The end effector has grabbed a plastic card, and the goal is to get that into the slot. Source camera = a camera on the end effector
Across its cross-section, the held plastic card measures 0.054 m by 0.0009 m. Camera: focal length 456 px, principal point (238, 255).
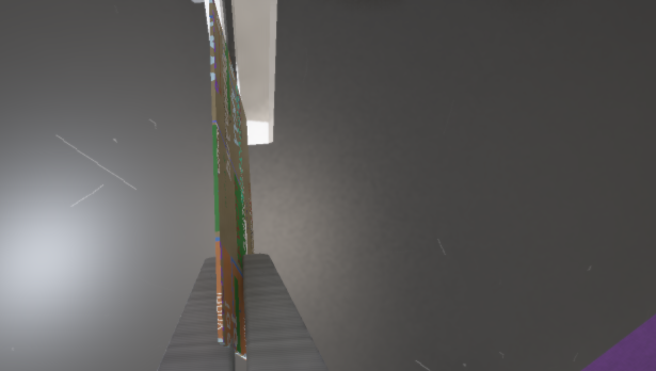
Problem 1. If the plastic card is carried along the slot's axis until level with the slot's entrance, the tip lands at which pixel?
(231, 63)
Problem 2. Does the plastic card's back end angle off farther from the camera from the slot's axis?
yes
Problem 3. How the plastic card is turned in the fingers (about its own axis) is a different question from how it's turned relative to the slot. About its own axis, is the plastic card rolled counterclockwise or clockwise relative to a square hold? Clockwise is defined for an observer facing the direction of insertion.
counterclockwise
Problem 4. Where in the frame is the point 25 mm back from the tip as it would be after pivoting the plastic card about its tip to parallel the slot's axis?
(235, 136)
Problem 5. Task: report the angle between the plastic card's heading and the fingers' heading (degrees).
34
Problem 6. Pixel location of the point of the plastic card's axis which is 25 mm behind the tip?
(234, 139)
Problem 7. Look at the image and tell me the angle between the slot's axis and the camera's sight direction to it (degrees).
45
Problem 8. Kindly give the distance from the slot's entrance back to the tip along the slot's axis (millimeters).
2
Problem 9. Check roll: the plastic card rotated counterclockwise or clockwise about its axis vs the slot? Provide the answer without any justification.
counterclockwise
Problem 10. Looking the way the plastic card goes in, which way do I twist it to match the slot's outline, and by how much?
Clockwise, 7°
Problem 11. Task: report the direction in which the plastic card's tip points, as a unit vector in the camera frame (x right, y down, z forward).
[-0.04, -0.95, 0.32]
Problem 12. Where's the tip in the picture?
(231, 68)
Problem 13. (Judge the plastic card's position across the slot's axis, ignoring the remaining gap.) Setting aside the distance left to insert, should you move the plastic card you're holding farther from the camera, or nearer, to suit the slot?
Farther
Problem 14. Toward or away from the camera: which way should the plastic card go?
Away from the camera
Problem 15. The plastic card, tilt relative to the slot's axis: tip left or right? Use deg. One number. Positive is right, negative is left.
+1
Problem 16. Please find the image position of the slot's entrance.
(232, 69)
